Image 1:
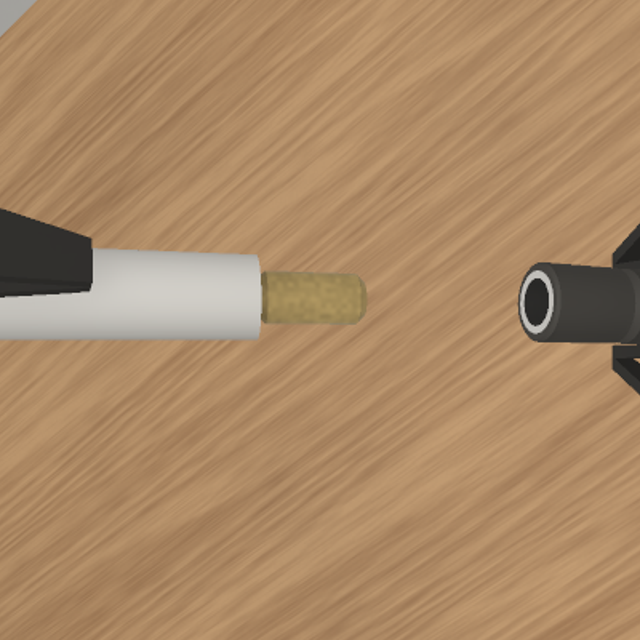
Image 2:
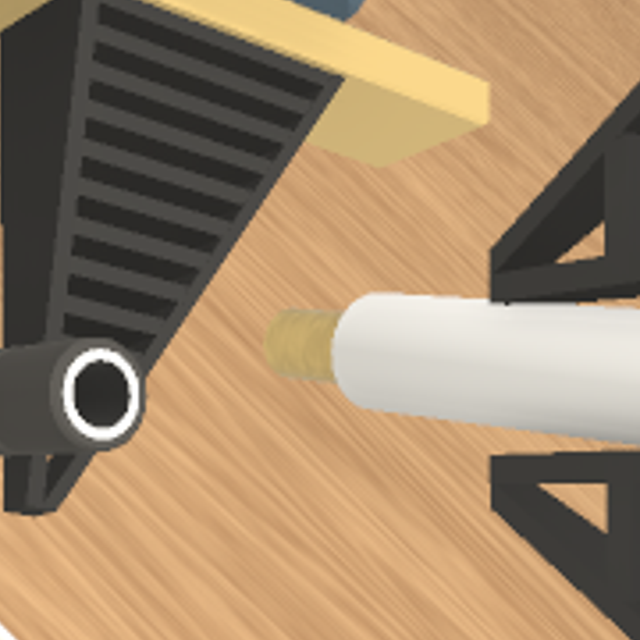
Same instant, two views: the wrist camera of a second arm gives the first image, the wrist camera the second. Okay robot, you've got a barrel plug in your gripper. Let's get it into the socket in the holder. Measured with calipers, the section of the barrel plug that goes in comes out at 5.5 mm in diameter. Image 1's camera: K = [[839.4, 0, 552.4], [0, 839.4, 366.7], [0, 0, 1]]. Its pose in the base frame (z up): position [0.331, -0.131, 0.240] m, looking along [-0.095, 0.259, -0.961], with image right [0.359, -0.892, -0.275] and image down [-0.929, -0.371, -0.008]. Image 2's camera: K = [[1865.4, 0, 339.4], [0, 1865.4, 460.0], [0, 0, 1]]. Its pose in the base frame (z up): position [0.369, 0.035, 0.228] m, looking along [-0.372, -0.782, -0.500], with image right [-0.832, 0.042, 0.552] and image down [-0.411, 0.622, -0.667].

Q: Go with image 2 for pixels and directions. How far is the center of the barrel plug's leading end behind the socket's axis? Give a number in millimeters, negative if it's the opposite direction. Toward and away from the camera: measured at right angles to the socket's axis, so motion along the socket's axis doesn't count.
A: 1.7

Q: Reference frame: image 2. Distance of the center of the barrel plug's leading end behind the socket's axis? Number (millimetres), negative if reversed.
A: 1.7

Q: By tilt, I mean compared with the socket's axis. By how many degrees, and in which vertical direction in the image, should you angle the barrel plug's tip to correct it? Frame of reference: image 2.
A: 7° down

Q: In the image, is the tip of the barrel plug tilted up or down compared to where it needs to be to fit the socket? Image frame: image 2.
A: up

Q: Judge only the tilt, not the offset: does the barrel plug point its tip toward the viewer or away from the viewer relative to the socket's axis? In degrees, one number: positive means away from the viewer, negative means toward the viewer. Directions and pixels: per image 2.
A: 1
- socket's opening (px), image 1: (536, 302)
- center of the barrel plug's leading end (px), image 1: (363, 299)
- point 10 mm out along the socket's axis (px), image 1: (466, 298)
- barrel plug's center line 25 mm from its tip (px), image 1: (102, 294)
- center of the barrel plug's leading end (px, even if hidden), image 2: (285, 342)
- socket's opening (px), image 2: (101, 394)
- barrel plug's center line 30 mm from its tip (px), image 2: (563, 369)
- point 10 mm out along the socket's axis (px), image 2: (167, 388)
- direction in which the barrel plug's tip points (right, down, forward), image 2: [-0.64, -0.11, 0.76]
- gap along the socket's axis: 24.1 mm
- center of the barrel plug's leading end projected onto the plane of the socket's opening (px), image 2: (114, 360)
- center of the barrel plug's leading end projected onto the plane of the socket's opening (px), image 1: (550, 307)

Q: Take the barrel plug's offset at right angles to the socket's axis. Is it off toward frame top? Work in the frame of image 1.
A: No

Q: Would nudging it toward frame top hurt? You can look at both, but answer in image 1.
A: No

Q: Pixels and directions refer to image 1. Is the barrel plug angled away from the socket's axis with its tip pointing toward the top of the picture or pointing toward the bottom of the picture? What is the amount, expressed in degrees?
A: up, 2°
